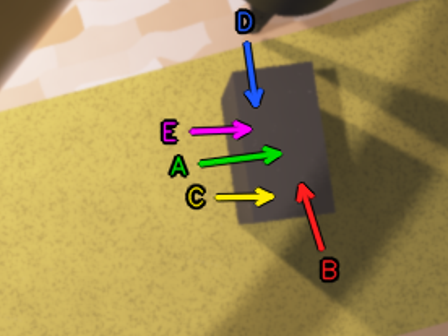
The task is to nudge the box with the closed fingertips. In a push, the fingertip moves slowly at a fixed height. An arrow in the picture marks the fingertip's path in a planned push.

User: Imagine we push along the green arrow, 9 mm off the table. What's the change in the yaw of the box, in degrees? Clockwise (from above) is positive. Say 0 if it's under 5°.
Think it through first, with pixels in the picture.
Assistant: The push goes from (201, 163) to (278, 153).
In the picture, it goes mostly right.
The center of mass is at (271, 150). Projected to the push's height, it's at (264, 155).
The push's line passes through the center of mass.
Pushing right, through the center of mass, slides it with almost no turn.
Answer: 0
